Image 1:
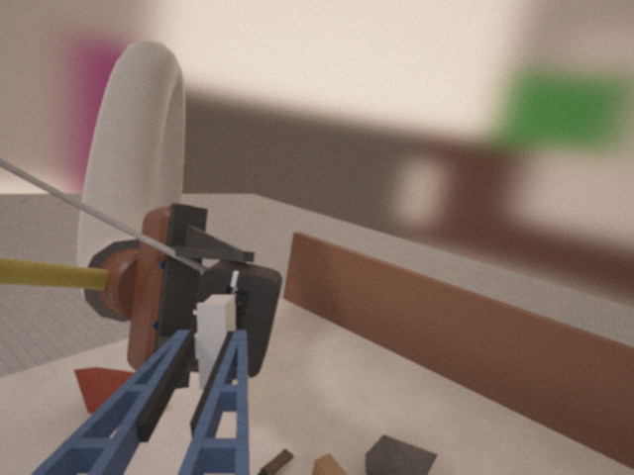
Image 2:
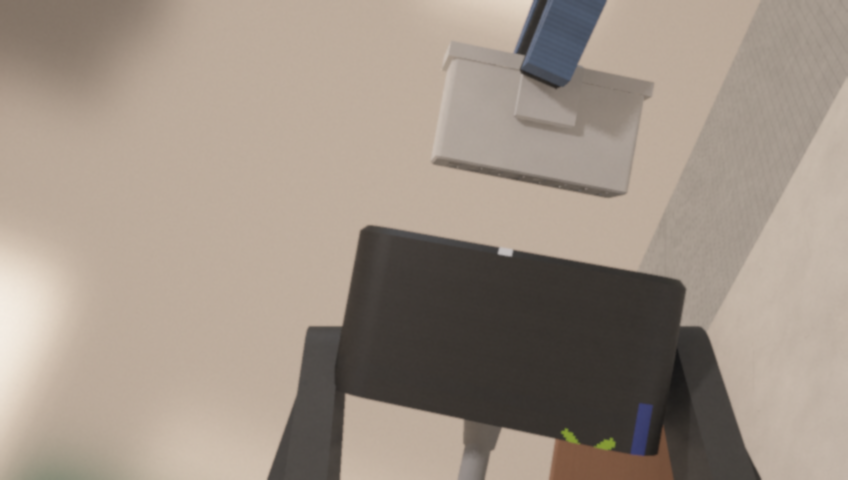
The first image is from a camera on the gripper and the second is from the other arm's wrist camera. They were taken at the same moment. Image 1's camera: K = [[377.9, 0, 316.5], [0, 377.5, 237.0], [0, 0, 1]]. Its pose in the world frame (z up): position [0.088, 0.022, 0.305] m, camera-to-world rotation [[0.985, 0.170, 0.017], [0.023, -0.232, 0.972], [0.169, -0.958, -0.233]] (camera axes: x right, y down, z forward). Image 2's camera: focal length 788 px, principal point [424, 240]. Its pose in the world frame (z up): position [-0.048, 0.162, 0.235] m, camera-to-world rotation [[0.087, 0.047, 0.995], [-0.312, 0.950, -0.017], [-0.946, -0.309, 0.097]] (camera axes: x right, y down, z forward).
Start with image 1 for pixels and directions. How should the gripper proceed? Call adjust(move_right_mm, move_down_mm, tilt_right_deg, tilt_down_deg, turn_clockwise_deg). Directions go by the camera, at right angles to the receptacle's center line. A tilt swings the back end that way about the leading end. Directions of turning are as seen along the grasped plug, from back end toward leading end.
adjust(0.3, 0.1, 0, 0, 13)
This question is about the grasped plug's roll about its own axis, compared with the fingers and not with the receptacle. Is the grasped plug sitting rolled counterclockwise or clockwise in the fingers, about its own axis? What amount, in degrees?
0°
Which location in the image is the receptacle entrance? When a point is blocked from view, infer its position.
[231, 321]
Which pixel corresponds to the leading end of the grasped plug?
[224, 330]
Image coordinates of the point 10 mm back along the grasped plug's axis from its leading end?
[216, 340]
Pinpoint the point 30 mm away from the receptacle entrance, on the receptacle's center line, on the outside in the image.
[209, 352]
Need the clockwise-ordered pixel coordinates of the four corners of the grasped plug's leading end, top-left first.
[211, 294], [235, 294], [236, 366], [213, 366]
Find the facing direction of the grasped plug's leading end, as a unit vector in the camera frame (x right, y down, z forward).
[0.00, -0.10, 1.00]
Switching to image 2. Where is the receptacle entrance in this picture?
[513, 253]
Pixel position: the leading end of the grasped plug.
[526, 179]
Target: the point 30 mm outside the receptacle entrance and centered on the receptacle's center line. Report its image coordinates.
[550, 45]
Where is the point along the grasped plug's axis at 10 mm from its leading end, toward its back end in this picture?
[538, 109]
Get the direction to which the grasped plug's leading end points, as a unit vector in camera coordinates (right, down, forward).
[-0.18, 0.98, -0.03]
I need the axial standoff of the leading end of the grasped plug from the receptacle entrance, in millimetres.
11
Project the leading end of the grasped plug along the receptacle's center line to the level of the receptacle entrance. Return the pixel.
[513, 253]
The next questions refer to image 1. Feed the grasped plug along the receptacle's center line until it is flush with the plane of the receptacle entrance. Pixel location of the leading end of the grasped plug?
[230, 321]
